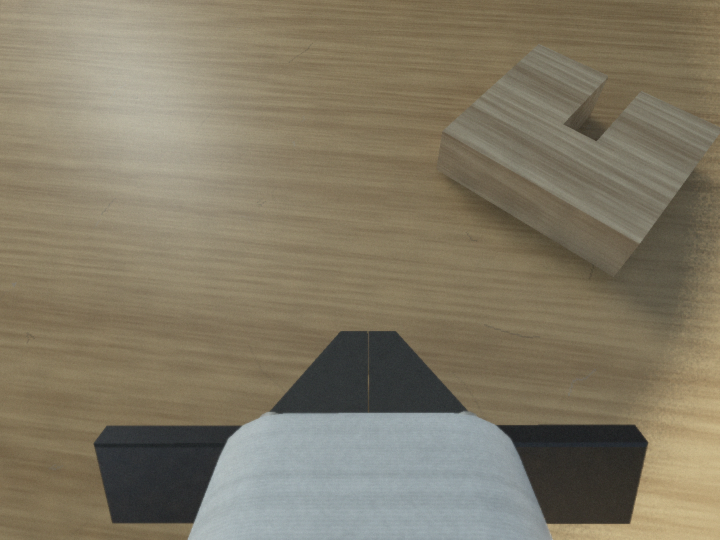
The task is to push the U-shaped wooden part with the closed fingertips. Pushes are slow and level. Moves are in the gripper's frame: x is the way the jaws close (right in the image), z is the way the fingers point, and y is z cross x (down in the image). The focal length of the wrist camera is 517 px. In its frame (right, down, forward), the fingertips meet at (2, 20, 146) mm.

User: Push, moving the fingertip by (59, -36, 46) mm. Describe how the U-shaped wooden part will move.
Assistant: It slides along with almost no turn.

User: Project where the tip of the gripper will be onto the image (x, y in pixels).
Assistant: (539, 180)

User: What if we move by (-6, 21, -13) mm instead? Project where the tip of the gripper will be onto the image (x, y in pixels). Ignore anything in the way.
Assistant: (347, 432)

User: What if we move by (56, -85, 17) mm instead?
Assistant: (586, 12)
